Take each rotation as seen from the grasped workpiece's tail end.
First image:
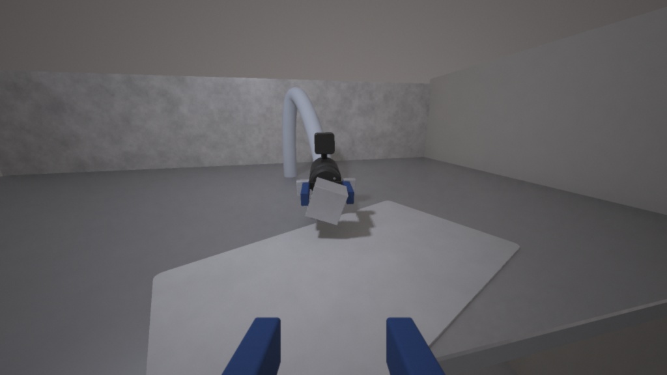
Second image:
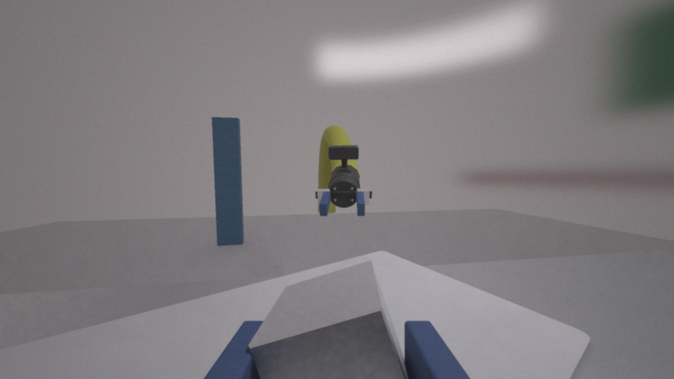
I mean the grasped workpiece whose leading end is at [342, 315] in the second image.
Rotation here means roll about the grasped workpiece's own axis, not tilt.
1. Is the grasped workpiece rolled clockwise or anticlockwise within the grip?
Anticlockwise

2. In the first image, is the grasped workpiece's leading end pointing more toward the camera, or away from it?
Toward
